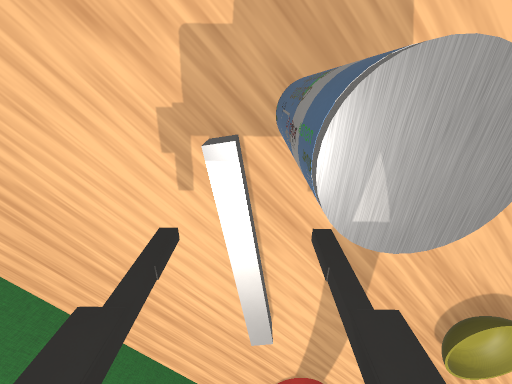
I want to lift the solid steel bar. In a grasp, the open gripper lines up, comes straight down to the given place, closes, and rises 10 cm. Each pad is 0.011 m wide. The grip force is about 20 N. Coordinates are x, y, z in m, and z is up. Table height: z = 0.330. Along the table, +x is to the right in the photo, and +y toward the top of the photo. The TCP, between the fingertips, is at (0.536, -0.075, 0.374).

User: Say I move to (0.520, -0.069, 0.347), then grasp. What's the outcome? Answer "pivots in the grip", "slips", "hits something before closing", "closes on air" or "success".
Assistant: pivots in the grip

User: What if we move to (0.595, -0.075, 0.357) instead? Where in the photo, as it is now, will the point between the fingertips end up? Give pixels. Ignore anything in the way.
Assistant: (317, 222)
